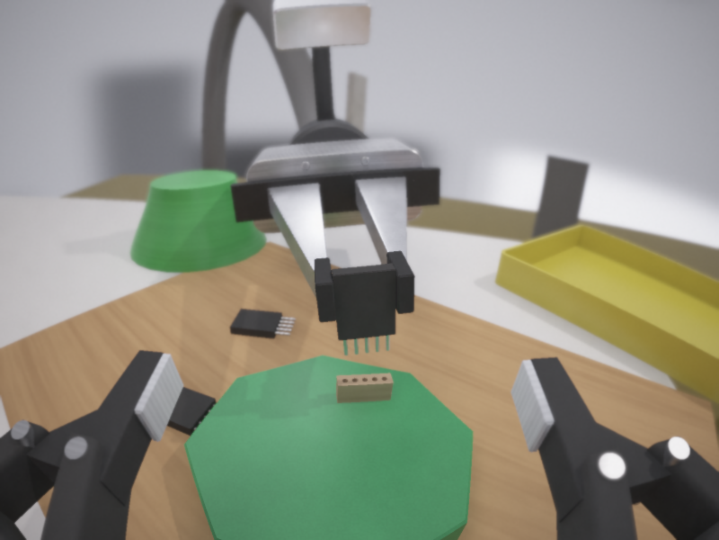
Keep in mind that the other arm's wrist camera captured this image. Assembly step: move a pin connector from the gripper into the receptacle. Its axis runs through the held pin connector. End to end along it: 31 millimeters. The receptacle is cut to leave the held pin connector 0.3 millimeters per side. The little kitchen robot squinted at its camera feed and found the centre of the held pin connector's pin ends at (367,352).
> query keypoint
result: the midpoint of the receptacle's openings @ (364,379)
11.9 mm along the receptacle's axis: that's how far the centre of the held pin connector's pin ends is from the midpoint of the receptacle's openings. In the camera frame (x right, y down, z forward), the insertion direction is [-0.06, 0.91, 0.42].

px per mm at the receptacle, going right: 2.9
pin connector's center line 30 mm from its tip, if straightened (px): (374,270)
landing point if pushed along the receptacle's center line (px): (364,379)
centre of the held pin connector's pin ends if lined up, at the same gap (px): (367,352)
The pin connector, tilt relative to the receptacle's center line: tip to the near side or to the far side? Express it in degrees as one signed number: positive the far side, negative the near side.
2
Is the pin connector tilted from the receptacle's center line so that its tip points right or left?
right
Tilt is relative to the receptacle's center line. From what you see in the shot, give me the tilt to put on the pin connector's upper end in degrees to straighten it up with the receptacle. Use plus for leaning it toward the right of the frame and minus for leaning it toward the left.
6°
